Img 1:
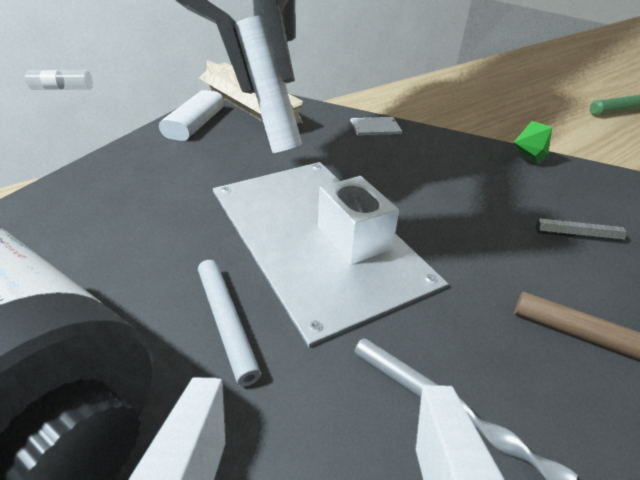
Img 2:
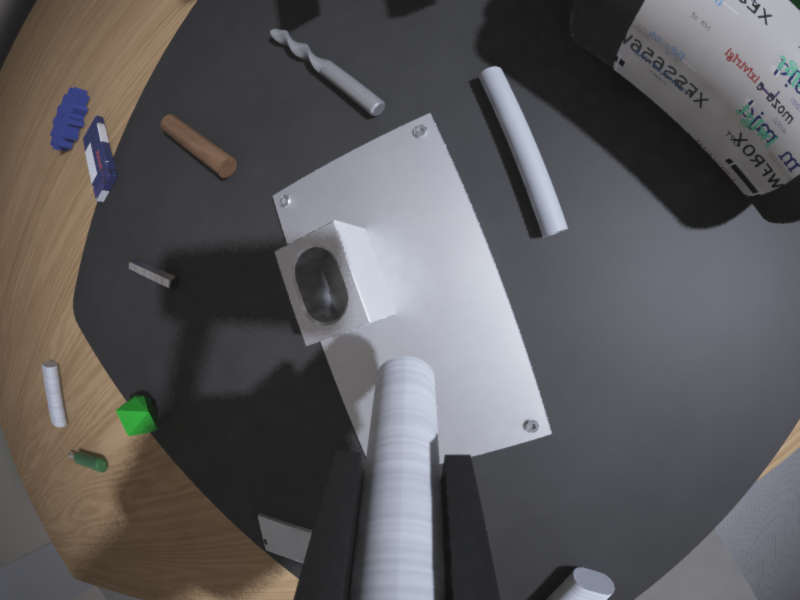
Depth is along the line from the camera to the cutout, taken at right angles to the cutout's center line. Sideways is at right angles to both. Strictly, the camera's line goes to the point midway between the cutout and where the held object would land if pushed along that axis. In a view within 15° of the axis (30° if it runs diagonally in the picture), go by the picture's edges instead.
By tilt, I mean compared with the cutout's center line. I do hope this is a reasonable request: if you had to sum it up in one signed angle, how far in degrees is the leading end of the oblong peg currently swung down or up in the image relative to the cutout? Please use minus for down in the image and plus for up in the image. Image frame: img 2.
+28°

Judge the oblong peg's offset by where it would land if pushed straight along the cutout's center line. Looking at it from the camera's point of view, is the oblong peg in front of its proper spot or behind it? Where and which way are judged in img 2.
front

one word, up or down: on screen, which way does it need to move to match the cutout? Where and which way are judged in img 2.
up

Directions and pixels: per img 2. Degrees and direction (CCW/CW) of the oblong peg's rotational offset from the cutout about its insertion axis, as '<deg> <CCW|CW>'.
26 CW

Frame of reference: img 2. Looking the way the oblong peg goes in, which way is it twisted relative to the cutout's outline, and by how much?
Clockwise, 26°

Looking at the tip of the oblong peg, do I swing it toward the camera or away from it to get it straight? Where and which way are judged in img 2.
Toward

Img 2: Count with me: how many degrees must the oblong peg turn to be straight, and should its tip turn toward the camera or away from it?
4 degrees, toward the camera.
